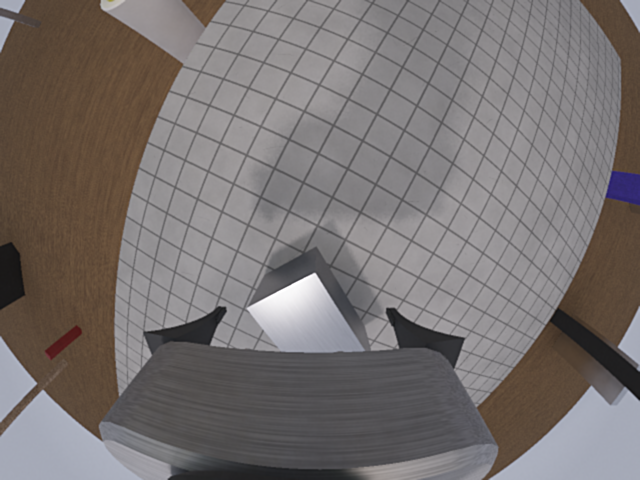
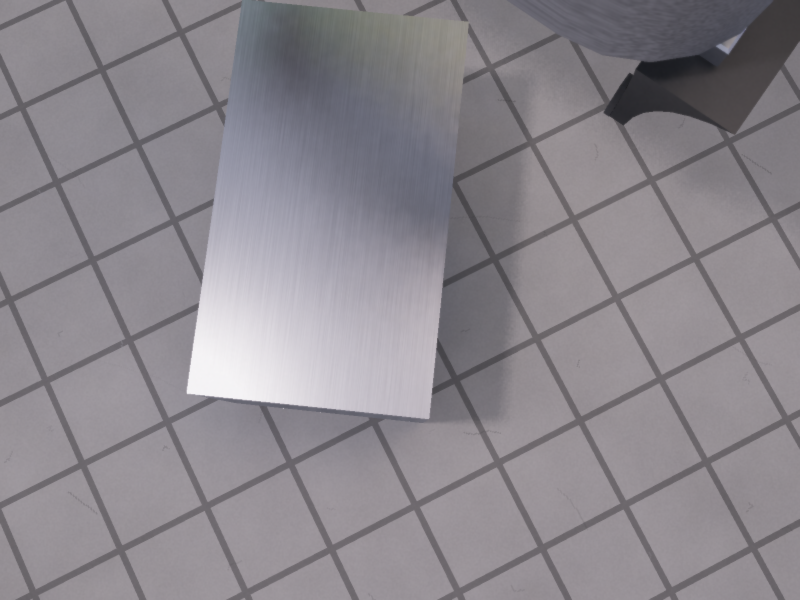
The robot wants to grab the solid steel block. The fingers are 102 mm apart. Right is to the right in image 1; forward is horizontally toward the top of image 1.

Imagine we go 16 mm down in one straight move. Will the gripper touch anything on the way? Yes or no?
No
